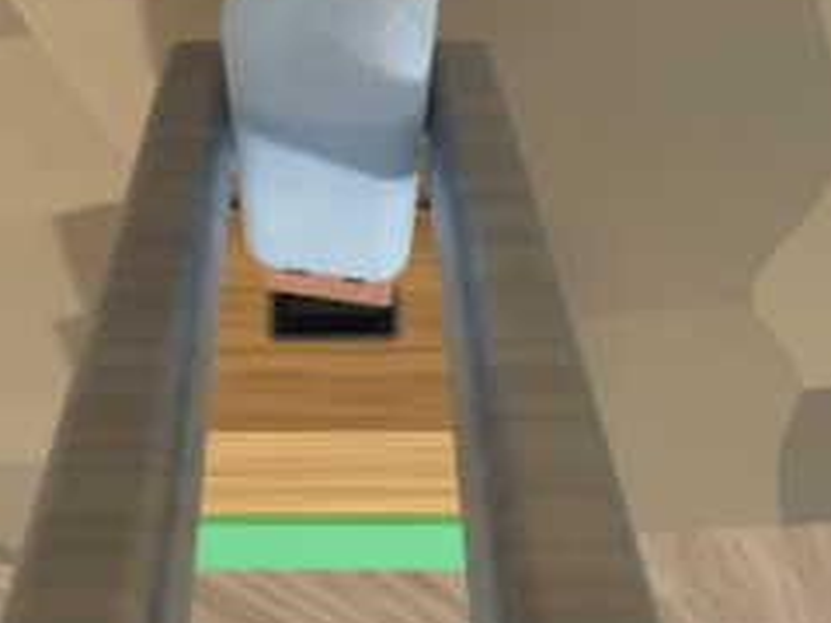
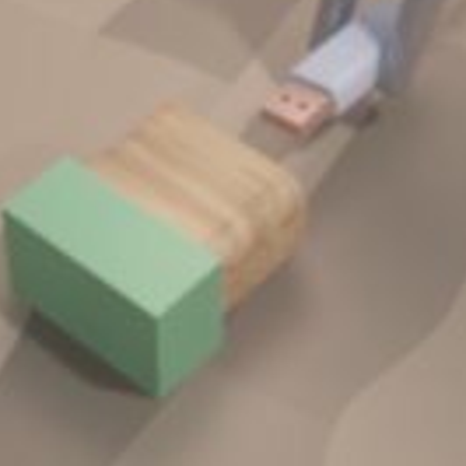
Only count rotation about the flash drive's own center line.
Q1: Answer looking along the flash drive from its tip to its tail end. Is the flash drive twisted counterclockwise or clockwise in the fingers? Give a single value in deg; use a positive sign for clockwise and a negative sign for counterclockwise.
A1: -9
